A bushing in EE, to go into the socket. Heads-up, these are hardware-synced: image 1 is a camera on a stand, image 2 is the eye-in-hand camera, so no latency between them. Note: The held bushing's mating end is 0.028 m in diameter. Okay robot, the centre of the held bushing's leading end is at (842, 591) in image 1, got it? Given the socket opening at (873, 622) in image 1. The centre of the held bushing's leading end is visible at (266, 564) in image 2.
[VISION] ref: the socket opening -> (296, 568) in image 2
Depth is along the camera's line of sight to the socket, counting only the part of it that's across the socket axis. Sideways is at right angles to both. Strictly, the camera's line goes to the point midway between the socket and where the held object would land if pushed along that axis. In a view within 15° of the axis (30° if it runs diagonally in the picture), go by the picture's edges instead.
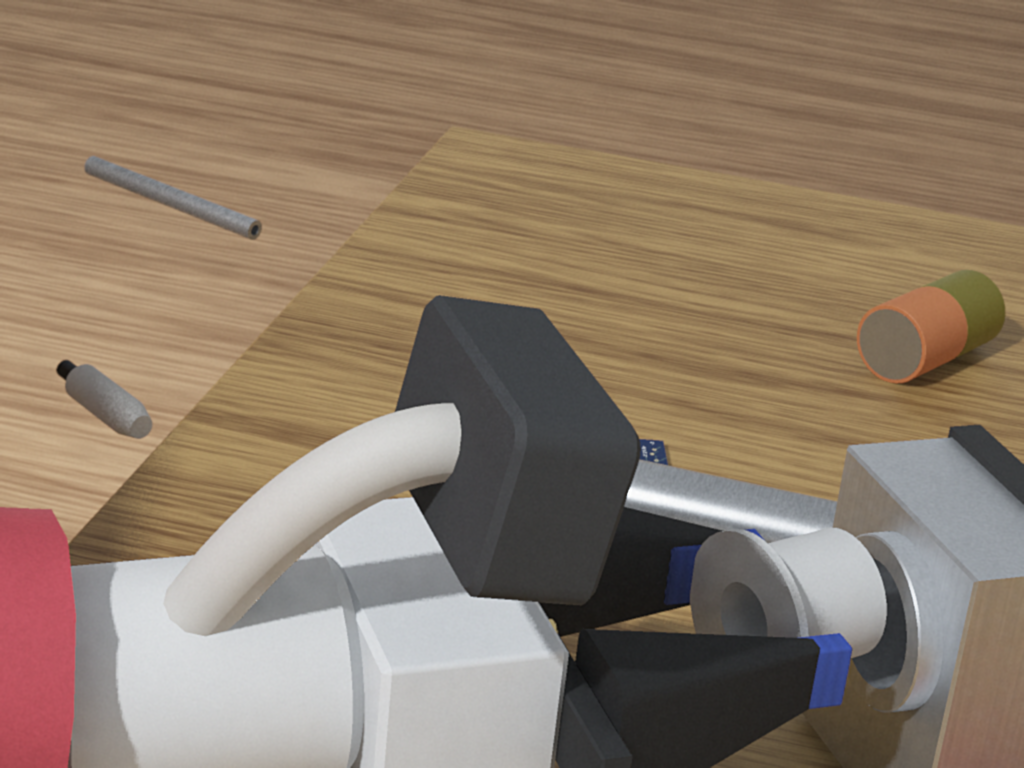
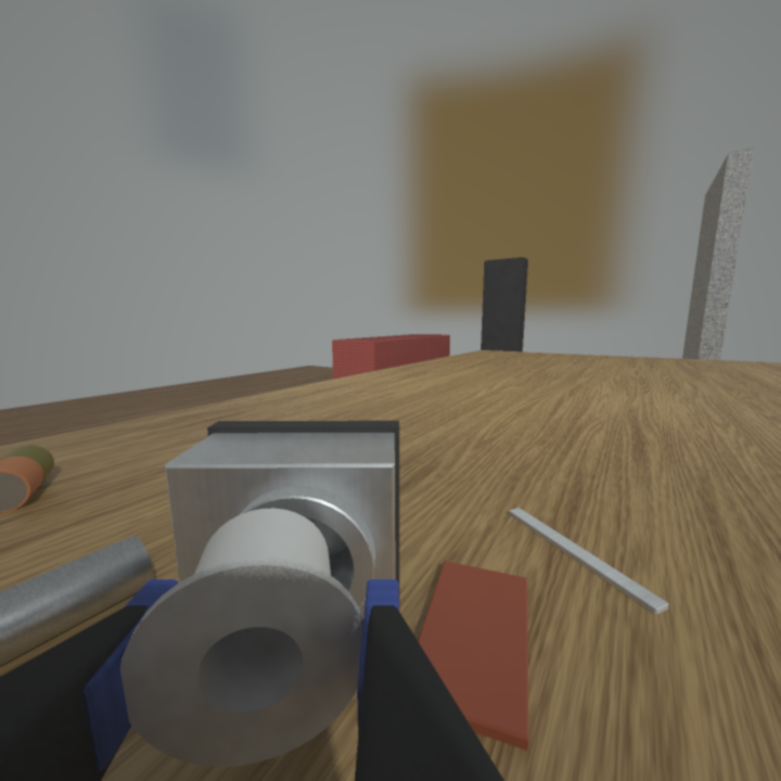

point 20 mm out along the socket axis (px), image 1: (789, 631)
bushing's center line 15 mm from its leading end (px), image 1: (787, 607)
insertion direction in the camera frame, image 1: [0.94, -0.06, 0.32]
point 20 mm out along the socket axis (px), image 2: (271, 635)
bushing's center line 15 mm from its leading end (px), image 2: (259, 614)
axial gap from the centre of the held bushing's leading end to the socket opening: 6 mm
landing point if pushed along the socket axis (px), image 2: (274, 549)
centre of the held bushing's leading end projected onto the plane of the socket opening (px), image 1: (866, 589)
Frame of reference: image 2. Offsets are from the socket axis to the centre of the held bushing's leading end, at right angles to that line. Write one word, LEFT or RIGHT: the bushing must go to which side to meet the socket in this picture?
RIGHT
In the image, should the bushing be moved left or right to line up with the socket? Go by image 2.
Right
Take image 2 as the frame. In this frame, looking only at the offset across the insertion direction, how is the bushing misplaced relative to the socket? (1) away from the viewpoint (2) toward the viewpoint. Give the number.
2
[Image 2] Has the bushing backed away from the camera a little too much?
No
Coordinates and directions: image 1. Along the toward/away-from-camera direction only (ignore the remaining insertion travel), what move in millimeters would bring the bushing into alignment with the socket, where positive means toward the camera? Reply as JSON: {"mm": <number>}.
{"mm": 1}
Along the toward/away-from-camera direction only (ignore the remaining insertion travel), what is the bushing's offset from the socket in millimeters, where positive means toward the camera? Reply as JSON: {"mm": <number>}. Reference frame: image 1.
{"mm": -1}
